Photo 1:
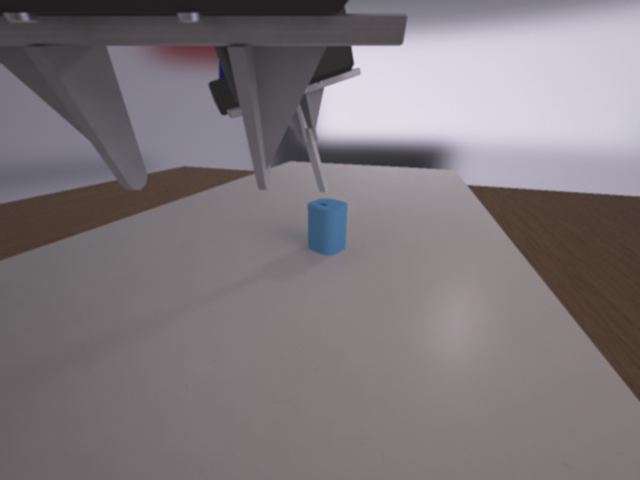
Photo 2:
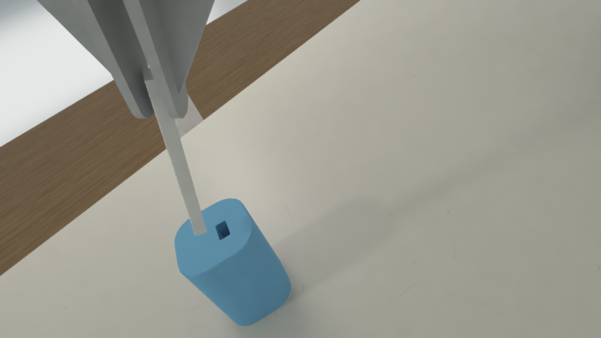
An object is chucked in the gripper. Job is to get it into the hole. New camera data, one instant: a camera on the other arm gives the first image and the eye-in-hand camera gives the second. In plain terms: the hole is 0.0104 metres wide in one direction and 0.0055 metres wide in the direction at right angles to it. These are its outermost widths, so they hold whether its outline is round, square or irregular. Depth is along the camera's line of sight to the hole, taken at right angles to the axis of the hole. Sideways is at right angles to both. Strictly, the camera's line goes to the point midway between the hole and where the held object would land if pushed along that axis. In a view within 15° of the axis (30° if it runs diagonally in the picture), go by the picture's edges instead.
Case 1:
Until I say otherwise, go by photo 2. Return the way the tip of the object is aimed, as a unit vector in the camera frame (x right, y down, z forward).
[0.00, 0.78, 0.63]
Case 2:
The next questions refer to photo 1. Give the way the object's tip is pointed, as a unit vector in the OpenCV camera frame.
[0.26, 0.81, 0.52]
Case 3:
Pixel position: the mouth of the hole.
(323, 204)
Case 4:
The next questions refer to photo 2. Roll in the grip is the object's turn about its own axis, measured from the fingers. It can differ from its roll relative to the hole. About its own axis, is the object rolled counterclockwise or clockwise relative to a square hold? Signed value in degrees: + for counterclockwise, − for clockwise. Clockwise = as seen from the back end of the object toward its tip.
24.8
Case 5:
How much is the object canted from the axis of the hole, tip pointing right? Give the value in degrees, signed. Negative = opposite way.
-15.3
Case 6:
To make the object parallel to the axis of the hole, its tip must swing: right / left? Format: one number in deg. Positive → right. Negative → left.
15.3
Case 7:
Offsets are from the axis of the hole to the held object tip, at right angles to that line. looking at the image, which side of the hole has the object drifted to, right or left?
left
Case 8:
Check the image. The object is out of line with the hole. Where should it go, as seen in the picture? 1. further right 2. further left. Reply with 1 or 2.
1
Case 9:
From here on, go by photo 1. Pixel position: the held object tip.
(323, 191)
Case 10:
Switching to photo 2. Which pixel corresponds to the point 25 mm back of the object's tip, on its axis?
(185, 181)
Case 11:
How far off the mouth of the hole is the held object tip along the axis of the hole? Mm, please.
12.6 mm
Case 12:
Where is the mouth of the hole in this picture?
(222, 230)
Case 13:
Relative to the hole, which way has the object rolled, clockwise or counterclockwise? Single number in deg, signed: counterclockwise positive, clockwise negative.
-0.9
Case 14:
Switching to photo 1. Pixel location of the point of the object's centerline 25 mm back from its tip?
(317, 169)
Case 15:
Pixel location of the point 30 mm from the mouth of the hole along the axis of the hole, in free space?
(323, 176)
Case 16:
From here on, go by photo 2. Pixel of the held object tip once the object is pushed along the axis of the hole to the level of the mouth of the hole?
(213, 242)
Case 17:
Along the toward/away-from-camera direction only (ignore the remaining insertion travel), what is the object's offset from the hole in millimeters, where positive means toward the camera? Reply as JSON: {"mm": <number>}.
{"mm": 2.6}
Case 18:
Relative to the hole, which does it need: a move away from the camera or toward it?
away
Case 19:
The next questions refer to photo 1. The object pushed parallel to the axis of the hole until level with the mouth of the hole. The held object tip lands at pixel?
(323, 202)
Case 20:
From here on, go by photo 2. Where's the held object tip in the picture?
(199, 226)
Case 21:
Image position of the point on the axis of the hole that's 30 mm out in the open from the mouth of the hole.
(188, 186)
